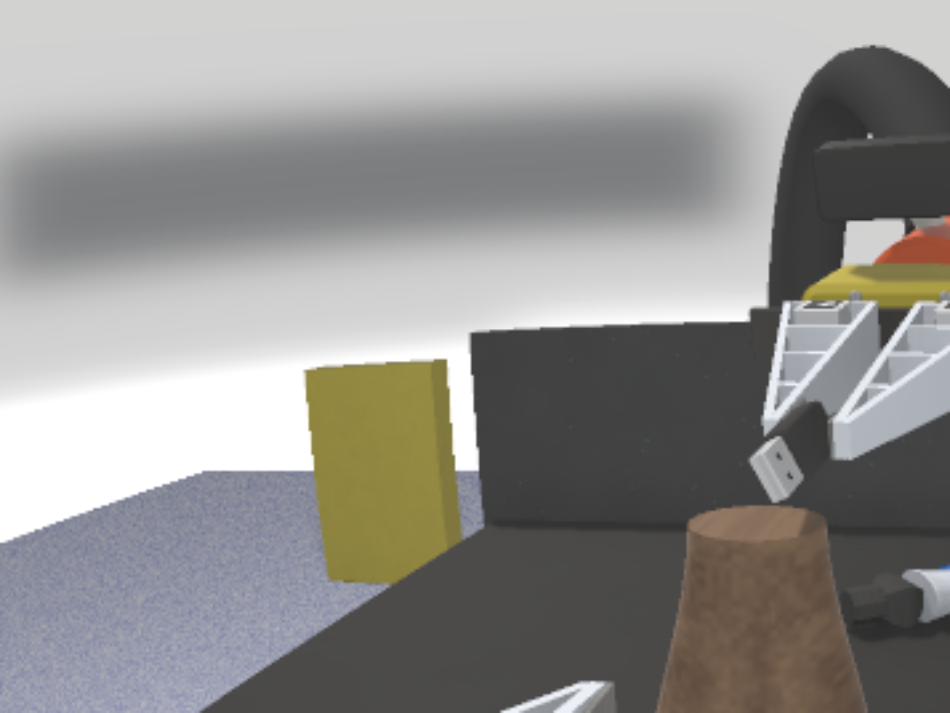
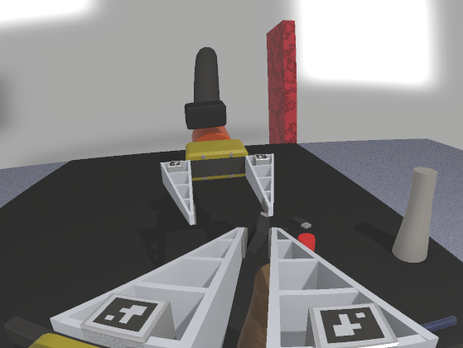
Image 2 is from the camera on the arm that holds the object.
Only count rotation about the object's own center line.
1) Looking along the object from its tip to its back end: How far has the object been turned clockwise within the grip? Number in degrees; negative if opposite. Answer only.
-26
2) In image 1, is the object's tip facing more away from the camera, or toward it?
toward
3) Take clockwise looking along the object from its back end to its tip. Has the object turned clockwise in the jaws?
yes
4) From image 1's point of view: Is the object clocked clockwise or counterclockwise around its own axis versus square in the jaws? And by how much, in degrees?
counterclockwise, 26 degrees
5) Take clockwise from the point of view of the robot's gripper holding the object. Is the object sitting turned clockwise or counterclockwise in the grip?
clockwise
